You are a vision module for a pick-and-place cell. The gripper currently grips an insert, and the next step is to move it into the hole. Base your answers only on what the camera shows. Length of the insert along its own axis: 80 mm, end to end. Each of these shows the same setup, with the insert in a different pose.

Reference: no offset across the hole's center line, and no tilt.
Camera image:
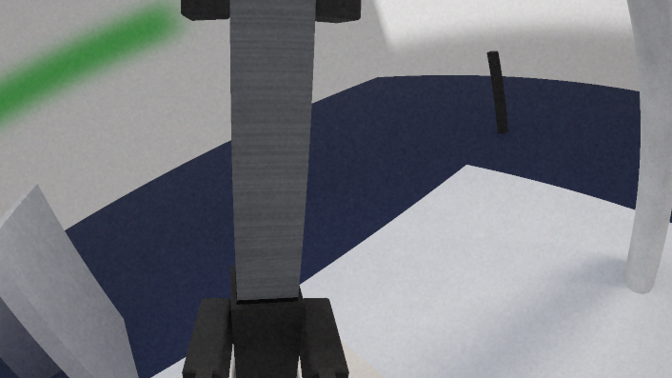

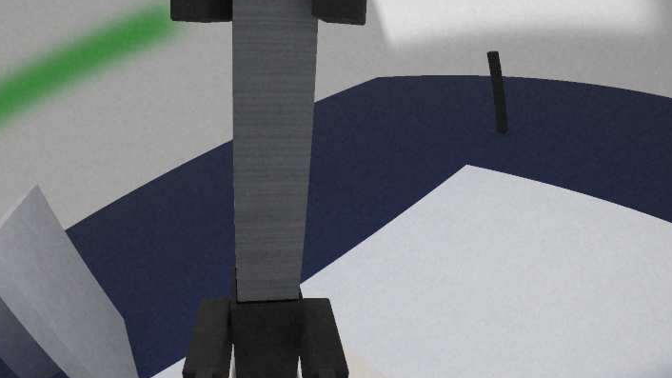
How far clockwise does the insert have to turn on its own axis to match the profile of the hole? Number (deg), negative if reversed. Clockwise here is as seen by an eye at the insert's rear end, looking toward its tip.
0
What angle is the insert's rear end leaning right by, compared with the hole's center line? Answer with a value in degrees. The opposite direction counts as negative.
0

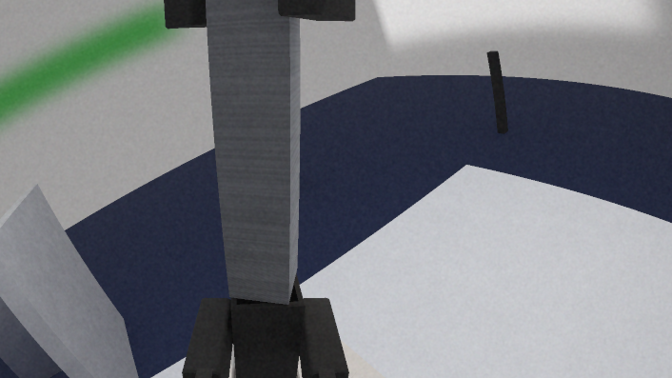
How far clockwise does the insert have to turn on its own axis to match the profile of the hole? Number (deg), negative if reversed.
-17
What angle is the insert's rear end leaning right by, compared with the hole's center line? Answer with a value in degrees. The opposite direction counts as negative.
-2

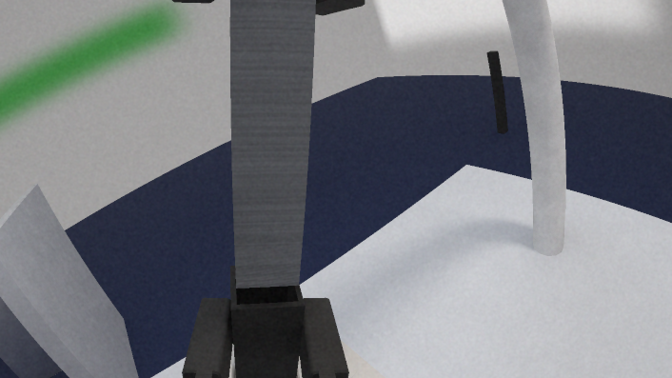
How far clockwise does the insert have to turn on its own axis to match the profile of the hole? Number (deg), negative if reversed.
0
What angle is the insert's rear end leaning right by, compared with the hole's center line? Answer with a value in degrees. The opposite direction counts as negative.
0

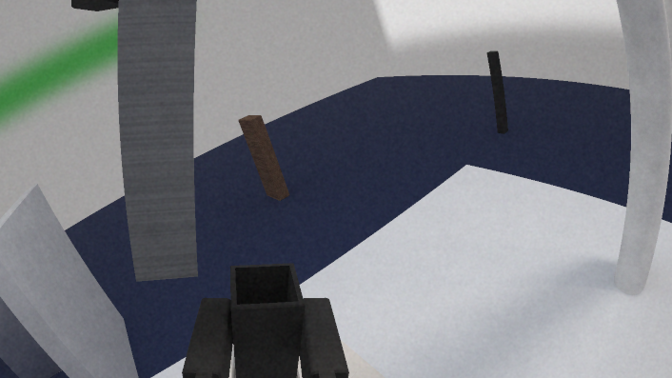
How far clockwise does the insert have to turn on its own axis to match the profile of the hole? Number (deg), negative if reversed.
10
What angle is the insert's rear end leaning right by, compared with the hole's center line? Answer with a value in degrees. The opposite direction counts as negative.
3
